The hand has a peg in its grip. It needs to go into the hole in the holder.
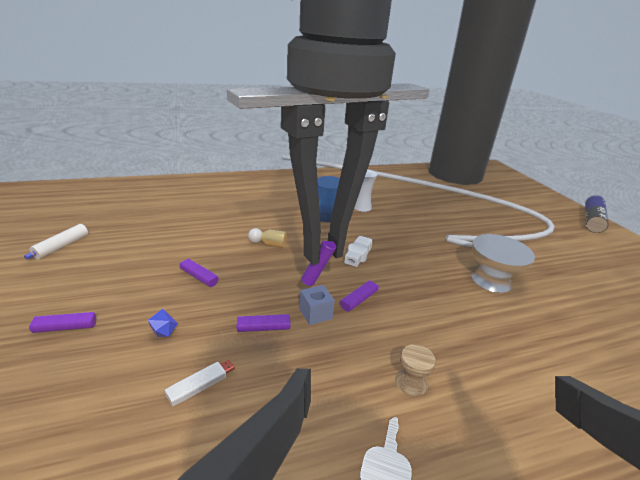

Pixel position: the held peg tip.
(307, 280)
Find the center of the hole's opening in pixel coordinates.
(317, 295)
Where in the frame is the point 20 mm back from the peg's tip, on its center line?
(319, 261)
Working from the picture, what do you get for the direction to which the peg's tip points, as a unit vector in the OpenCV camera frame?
[-0.42, 0.75, 0.51]
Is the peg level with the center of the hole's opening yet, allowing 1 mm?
no
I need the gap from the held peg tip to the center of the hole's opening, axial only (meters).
0.007
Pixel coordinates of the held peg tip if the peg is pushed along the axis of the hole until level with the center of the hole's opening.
(307, 288)
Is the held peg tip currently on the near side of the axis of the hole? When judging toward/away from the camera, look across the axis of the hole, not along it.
no
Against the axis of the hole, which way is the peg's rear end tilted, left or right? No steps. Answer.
right
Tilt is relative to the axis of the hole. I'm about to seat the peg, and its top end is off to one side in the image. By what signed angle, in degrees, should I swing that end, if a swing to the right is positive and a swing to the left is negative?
-21°
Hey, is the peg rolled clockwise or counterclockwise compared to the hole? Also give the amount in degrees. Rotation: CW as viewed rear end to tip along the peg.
0°
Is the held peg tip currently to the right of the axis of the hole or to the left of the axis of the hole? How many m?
0.008 m left
